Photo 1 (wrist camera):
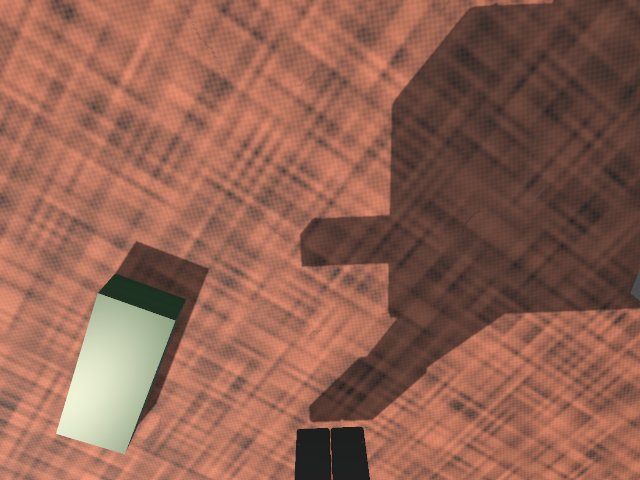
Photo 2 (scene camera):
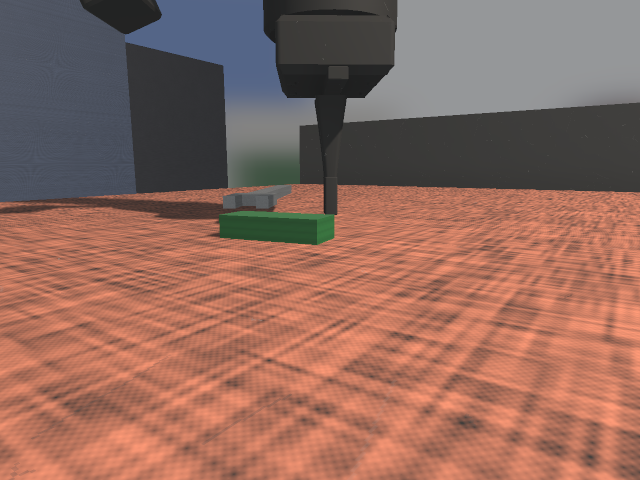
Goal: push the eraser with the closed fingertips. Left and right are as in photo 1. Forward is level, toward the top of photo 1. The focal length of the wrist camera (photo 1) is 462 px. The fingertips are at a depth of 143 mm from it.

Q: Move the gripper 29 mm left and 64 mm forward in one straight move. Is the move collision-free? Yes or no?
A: Yes
